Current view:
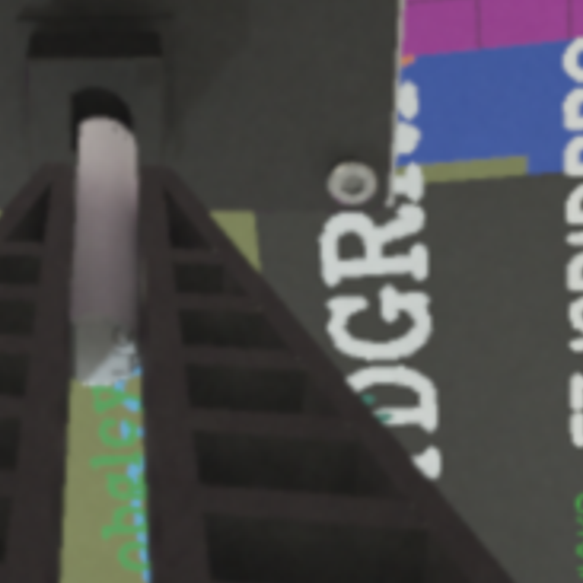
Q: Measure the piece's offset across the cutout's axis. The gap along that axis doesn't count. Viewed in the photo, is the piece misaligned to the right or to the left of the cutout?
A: Right
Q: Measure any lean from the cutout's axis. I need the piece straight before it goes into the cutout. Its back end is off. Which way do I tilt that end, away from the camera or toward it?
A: Toward the camera.
